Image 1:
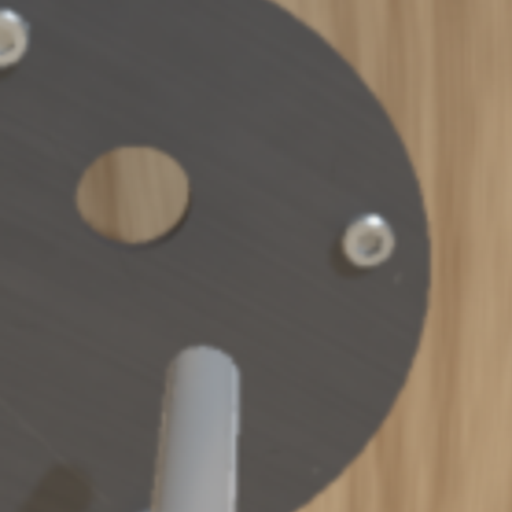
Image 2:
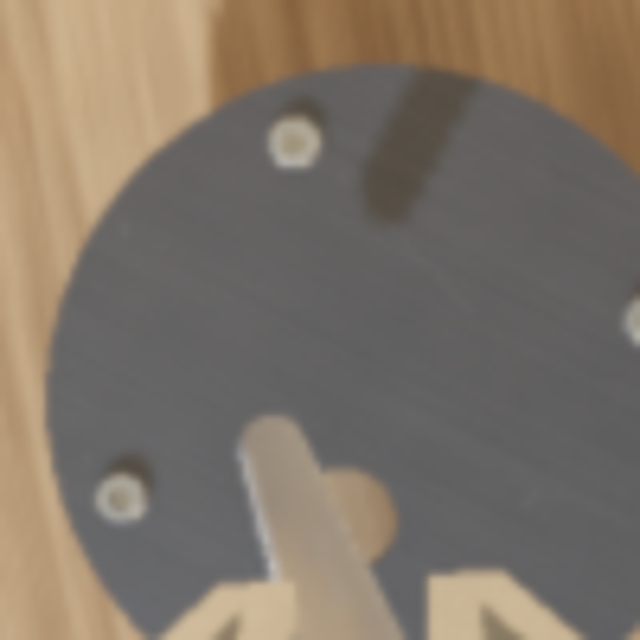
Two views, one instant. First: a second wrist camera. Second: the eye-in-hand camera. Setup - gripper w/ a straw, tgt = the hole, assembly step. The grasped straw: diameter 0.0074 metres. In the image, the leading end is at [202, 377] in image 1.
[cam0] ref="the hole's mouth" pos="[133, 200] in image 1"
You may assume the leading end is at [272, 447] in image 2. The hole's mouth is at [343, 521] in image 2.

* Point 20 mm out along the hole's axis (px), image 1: [148, 277]
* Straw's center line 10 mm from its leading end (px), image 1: [198, 429]
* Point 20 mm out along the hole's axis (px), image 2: [331, 554]
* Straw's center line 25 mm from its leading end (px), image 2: [284, 481]
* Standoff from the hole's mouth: 18.6 mm
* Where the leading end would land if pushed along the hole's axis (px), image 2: [287, 424]
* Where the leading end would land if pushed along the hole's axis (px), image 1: [184, 296]
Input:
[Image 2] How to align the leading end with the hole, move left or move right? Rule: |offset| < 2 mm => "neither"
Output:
Right
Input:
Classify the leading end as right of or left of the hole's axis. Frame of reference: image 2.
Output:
Left
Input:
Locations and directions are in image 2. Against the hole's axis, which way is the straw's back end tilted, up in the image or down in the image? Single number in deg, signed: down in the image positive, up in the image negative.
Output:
-1
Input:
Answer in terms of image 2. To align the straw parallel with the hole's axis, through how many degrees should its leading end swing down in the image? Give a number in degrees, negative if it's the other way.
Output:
-1
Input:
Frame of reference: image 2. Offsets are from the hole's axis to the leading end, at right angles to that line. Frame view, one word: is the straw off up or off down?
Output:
up
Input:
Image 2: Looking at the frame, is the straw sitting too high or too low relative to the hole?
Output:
Too high
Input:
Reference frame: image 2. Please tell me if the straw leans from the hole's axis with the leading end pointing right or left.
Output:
Left
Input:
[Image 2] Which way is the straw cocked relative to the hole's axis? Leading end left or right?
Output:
Left
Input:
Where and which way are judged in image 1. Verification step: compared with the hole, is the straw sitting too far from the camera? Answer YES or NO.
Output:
YES
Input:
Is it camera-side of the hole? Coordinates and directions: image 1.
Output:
No.
